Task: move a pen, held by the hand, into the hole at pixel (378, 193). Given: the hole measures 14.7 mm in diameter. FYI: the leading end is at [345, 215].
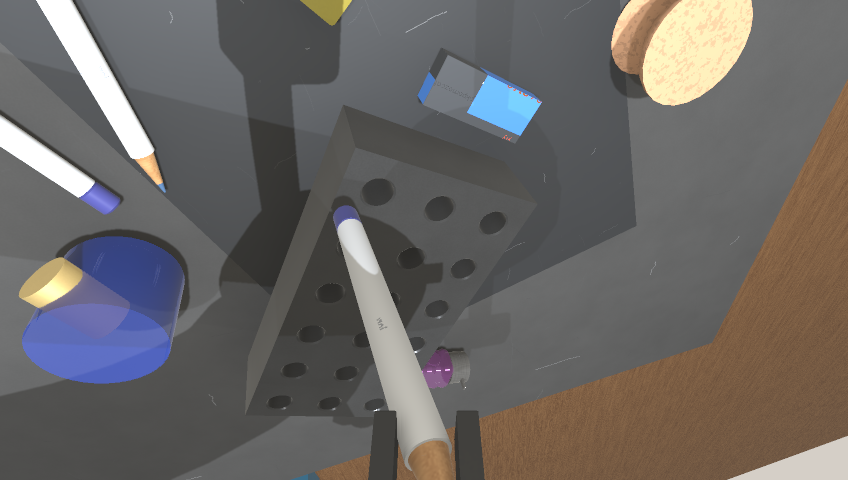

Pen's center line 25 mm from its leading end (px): [355, 245]
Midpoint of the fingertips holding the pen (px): [426, 424]
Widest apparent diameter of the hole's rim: 33 px
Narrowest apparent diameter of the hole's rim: 27 px
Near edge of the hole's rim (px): [375, 179]
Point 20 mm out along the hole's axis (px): [386, 219]
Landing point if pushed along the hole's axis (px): [341, 195]
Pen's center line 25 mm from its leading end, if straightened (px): [353, 254]
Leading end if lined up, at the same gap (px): [384, 213]
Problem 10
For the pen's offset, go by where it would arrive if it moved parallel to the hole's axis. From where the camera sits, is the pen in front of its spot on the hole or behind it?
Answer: in front
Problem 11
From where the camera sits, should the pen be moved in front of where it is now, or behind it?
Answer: behind
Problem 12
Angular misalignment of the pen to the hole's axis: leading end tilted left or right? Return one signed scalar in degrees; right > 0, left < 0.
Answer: -4
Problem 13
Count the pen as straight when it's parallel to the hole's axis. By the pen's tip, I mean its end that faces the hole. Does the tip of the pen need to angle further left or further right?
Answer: Further right
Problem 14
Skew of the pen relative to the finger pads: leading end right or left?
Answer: Left
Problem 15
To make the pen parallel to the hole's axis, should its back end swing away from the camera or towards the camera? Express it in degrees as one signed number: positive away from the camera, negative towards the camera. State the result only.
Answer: +9
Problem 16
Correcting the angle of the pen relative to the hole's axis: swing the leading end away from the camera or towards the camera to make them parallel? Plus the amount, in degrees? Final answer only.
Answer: 9 degrees towards
